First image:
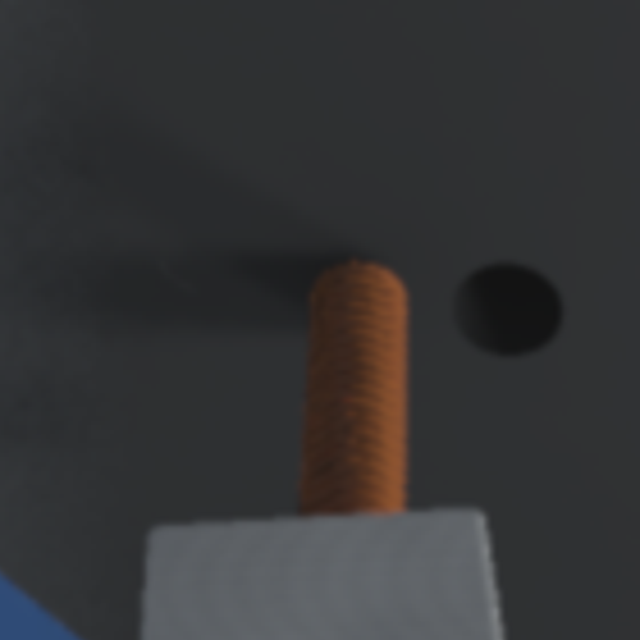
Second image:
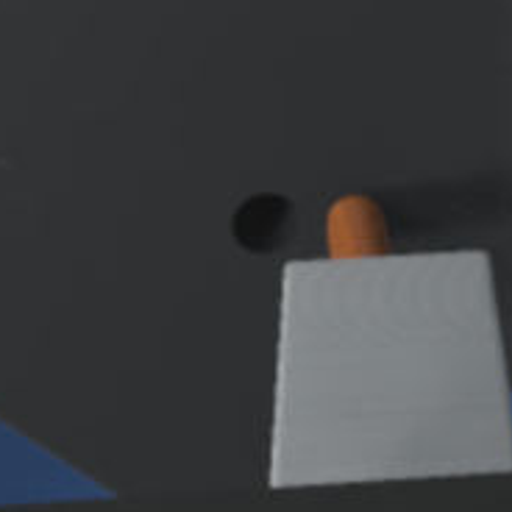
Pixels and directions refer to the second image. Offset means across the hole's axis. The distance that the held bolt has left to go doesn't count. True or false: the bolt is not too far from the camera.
False

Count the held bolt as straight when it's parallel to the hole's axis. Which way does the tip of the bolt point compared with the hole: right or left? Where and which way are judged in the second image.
Right

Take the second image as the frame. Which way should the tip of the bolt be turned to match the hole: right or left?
Left

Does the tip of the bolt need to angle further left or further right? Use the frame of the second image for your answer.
Further left

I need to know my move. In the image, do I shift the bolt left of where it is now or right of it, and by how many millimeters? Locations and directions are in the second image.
Left of it, 11.9 mm

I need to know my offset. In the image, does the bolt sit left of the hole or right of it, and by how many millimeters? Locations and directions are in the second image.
Right of it, 11.9 mm

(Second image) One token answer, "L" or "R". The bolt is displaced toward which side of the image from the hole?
R

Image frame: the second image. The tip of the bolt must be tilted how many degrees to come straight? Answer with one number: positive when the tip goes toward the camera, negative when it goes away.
+5.0°

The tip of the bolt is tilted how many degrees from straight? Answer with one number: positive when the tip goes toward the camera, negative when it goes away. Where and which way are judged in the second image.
-5.0°

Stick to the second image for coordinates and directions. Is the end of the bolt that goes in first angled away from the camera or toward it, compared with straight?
away
